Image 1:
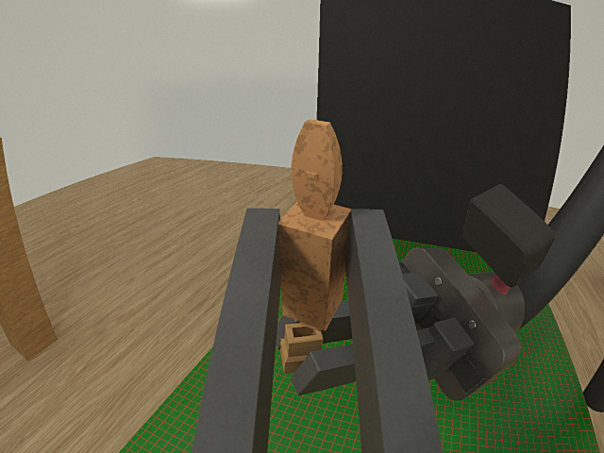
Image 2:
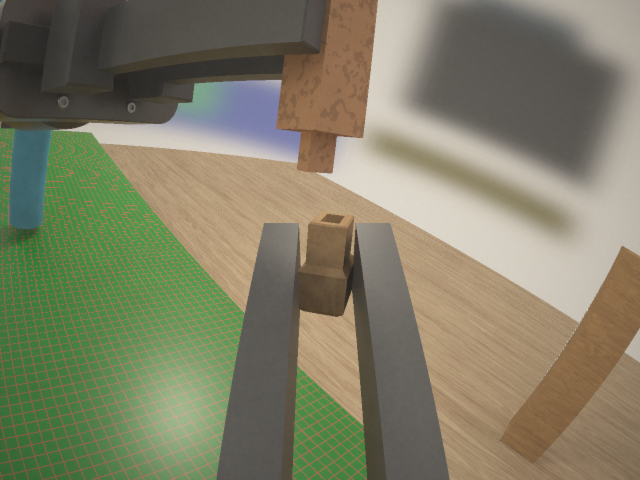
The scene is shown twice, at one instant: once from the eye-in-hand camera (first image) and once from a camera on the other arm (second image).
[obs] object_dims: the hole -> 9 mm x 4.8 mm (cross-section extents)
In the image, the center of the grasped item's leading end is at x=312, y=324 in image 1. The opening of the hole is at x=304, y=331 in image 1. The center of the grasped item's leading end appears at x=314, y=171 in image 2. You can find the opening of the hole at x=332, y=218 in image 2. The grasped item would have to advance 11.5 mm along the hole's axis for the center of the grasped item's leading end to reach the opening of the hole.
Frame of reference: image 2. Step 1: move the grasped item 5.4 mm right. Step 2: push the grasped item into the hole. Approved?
No. Tilt the grasped item's back end 3 degrees towards the camera, pivoting on its tip. Twist it 36 degrees counterclockwise, as seen from its back end. Then make that move, and push it straight in.
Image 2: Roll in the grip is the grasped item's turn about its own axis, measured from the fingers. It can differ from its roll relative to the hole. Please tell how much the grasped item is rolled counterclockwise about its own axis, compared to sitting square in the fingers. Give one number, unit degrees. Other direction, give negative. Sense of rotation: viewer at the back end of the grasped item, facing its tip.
-25
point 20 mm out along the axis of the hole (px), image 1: x=307, y=298
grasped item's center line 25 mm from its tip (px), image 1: x=314, y=275
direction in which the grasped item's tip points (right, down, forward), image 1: [0.00, 0.80, 0.60]
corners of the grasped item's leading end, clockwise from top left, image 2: x=297, y=170, x=321, y=171, x=331, y=173, x=307, y=172
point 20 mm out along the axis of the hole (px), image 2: x=339, y=139
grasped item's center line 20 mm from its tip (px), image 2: x=324, y=91
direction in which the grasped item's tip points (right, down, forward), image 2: [-0.11, 0.96, 0.24]
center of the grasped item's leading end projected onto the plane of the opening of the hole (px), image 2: x=311, y=217
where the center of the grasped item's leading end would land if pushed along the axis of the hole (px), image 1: x=310, y=341
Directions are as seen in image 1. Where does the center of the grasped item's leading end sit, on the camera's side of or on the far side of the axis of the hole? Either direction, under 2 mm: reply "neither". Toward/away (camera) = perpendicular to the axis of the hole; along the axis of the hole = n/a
camera's side
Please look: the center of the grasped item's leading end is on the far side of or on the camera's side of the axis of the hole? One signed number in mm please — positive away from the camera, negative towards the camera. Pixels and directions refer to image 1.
-4.6
